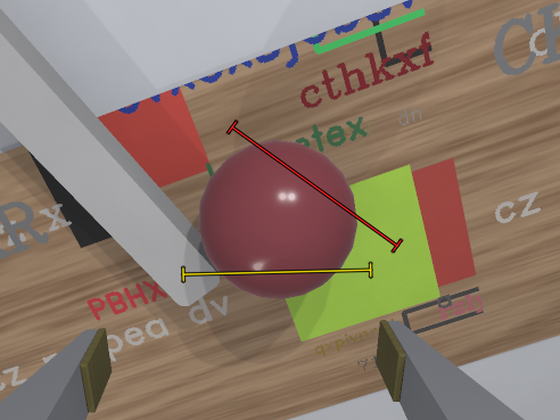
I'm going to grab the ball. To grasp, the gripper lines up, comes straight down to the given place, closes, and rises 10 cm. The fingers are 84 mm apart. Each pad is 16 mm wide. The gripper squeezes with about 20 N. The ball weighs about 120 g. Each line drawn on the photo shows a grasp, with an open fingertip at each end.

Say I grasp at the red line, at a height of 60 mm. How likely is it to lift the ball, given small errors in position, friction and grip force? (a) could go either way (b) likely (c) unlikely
c
